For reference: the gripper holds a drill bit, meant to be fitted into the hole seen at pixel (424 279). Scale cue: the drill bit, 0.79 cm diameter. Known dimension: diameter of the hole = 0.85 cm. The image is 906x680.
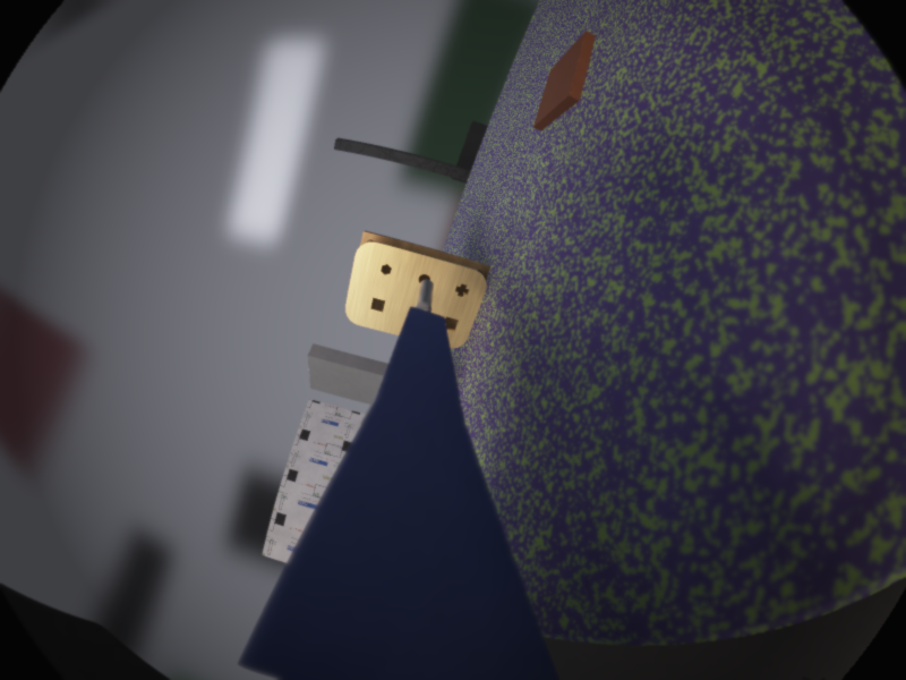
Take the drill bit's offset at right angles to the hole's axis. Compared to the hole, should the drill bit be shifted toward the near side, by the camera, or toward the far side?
Toward the far side, 12.1 mm.

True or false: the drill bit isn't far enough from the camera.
True

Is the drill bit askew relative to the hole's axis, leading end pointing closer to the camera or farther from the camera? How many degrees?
Closer, 3 degrees

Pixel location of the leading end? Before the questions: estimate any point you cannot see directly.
(427, 285)

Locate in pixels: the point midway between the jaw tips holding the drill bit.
(421, 326)

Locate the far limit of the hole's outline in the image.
(423, 285)

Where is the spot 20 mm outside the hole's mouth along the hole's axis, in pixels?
(422, 289)

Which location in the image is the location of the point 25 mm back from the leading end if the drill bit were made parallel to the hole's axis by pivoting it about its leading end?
(424, 302)

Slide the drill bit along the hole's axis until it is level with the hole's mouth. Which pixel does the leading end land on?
(429, 264)
